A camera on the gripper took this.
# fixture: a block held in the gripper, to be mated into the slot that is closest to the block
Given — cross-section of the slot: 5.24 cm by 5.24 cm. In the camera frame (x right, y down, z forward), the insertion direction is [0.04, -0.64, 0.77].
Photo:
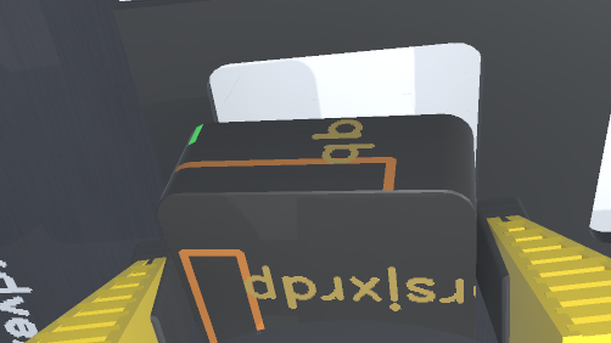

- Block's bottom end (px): [338, 226]
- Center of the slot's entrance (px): [350, 167]
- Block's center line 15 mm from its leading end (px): [329, 281]
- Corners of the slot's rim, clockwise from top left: [201, 66], [485, 39], [474, 251], [246, 265]
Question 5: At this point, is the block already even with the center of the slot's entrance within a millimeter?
No
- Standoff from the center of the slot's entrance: 13.1 mm
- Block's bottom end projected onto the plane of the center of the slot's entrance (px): [338, 186]
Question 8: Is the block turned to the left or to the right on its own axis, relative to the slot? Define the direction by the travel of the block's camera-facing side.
Left
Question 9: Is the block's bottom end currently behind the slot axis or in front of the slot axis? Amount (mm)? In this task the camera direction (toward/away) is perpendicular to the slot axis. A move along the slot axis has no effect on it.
4.9 mm behind
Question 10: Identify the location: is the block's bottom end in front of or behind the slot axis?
Behind
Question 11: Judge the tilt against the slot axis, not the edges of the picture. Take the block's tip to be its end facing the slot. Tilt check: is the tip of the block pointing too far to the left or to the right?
right
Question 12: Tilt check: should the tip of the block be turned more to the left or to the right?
left
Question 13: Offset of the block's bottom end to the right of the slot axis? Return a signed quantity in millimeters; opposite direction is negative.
-2.7
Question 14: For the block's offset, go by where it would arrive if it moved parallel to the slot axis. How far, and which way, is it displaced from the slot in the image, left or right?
2.7 mm left
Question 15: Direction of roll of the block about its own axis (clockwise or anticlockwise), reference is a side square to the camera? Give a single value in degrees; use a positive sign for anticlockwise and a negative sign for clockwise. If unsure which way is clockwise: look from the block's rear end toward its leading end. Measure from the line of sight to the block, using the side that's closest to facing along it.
13.9
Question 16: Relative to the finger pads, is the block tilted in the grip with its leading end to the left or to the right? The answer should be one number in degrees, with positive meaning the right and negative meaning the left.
10.3
